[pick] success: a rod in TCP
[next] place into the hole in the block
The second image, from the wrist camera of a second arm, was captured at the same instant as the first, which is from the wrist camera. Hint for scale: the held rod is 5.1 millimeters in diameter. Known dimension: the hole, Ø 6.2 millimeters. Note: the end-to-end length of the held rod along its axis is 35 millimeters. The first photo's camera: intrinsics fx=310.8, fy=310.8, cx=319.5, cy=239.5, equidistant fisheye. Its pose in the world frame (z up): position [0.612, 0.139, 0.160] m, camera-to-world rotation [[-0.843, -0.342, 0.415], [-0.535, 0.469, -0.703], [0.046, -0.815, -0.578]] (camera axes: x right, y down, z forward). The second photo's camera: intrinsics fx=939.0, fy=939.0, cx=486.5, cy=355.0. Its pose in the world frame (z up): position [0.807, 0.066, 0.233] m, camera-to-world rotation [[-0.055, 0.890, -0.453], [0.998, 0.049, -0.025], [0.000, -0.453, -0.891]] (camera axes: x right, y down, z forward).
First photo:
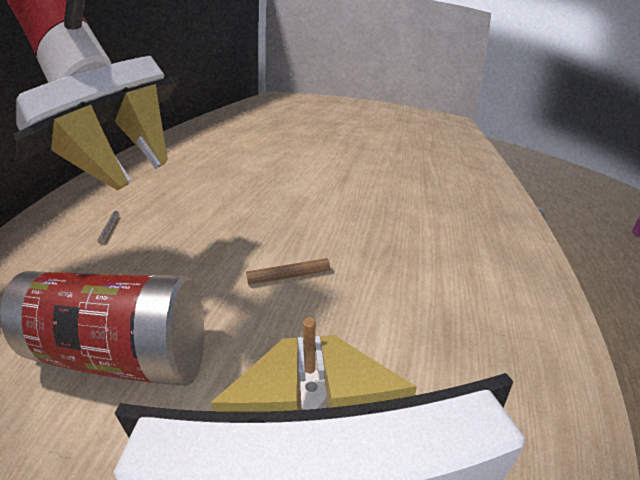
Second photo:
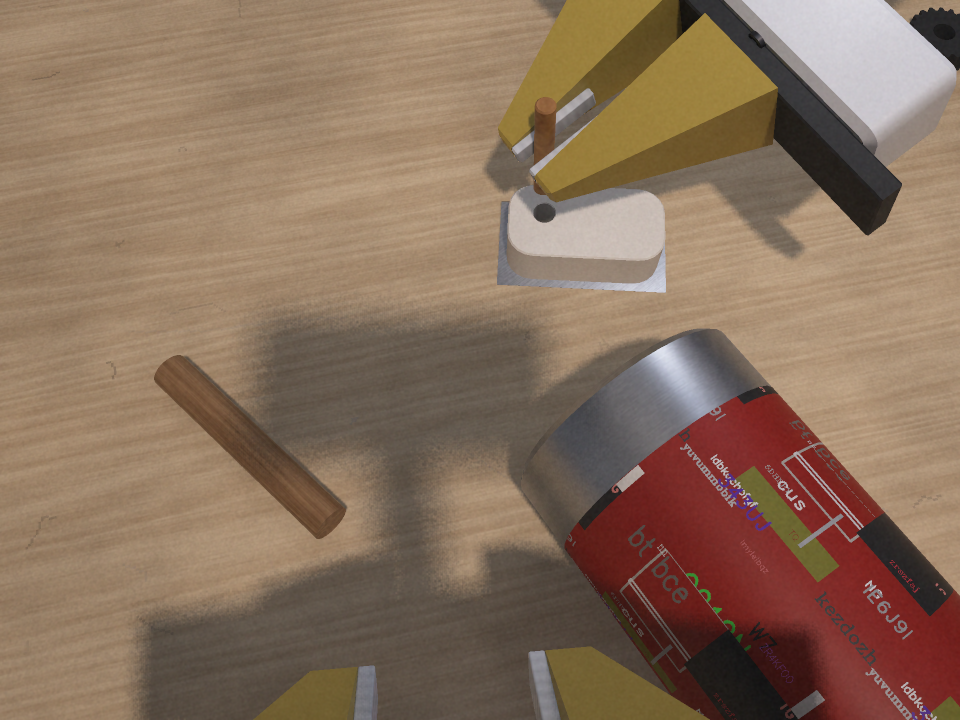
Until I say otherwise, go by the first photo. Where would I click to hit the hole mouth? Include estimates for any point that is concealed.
(311, 386)
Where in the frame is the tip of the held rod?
(310, 369)
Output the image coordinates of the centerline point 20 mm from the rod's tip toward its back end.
(309, 344)
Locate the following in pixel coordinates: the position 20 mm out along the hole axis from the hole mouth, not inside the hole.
(309, 365)
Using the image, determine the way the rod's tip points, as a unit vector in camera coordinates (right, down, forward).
[-0.01, 0.85, 0.53]
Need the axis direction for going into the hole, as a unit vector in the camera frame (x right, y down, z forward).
[0.02, 0.84, 0.55]
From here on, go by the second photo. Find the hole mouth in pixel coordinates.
(544, 212)
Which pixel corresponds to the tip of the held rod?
(542, 187)
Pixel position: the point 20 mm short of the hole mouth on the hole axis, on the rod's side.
(548, 172)
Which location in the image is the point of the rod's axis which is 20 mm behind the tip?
(544, 142)
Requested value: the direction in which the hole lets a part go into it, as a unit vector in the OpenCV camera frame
[0.00, 0.39, 0.92]
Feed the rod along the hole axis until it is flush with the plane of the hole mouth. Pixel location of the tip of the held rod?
(540, 215)
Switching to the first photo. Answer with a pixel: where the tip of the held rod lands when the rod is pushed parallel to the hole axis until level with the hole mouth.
(311, 384)
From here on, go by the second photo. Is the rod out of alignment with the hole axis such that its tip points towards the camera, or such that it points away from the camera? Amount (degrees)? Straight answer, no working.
0.8 degrees towards
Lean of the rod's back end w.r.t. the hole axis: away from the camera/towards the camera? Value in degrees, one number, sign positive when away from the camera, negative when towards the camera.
0.8
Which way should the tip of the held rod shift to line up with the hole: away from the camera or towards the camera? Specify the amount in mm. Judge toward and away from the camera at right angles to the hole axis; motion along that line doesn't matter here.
0.9 mm away
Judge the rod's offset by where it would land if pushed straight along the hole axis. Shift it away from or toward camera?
Away
